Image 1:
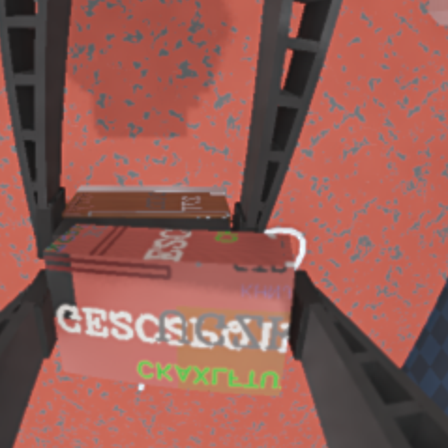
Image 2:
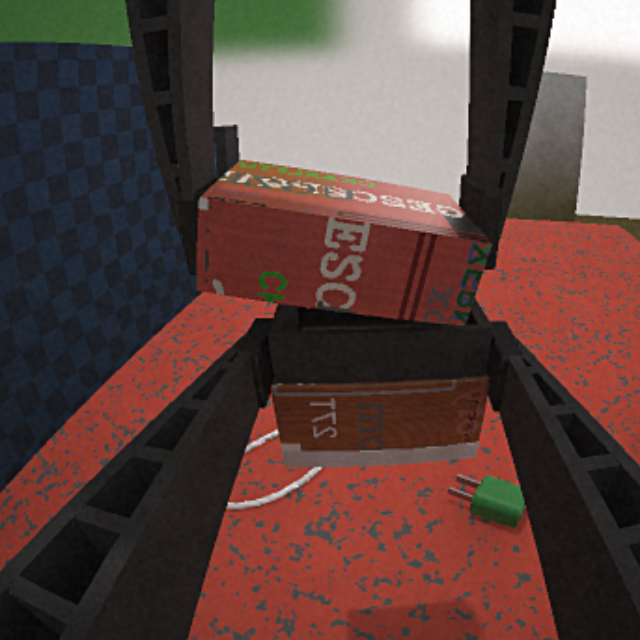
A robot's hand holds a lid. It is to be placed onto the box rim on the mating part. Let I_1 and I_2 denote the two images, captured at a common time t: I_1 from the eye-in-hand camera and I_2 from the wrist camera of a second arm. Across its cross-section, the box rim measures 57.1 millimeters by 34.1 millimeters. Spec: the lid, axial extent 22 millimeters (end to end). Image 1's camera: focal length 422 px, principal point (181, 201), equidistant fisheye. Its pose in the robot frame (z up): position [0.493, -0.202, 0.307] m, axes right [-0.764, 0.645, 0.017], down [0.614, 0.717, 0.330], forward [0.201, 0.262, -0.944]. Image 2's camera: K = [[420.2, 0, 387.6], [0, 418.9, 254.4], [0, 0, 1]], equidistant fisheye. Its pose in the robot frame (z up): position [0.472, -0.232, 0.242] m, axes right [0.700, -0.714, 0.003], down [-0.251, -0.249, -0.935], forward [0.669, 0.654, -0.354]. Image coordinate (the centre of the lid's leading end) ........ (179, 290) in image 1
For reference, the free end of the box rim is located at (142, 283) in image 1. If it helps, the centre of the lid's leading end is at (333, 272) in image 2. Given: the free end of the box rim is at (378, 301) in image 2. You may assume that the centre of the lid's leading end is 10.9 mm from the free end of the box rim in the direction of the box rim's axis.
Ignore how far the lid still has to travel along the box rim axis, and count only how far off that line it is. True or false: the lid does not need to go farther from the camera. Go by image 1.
False
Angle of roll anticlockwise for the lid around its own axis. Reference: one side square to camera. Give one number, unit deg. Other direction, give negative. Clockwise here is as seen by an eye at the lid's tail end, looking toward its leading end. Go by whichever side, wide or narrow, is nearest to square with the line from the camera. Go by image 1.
20
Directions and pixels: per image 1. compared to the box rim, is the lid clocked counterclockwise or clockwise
counterclockwise
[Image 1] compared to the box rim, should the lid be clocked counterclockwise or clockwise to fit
clockwise
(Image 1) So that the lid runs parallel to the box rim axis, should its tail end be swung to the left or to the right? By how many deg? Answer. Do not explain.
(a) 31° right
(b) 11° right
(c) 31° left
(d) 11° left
b
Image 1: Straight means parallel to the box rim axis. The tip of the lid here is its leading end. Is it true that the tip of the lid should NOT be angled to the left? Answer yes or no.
no
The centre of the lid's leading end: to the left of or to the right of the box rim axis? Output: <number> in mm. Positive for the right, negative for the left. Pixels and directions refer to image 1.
11.6
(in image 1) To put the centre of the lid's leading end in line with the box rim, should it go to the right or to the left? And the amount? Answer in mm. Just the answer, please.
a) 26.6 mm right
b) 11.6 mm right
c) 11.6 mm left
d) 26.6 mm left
c
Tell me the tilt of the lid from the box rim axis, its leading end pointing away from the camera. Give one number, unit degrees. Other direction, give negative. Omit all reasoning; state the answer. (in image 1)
2
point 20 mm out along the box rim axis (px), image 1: (137, 318)
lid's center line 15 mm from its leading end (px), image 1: (169, 316)
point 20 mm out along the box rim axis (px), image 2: (378, 234)
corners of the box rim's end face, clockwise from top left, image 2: (285, 278), (461, 275), (493, 327), (267, 334)
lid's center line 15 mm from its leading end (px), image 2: (343, 219)
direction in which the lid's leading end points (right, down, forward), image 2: [-0.21, 0.90, 0.38]
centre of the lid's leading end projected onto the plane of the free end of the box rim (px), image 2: (335, 309)
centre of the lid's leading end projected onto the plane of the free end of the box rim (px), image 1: (179, 273)
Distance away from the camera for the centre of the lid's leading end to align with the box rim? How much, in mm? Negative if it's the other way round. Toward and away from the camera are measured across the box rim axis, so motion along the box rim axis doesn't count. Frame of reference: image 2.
4.2
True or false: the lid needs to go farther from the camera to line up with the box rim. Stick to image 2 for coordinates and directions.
True
